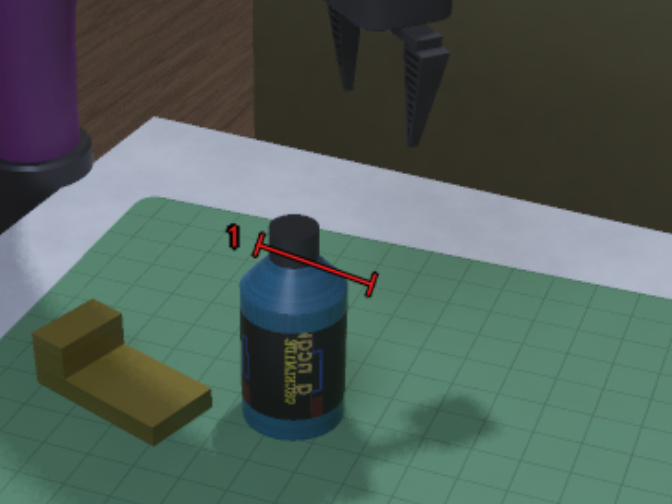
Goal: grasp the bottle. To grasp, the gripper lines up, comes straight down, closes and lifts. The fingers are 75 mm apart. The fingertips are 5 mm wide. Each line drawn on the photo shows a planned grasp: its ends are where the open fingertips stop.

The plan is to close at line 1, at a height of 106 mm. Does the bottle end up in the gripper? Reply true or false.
true
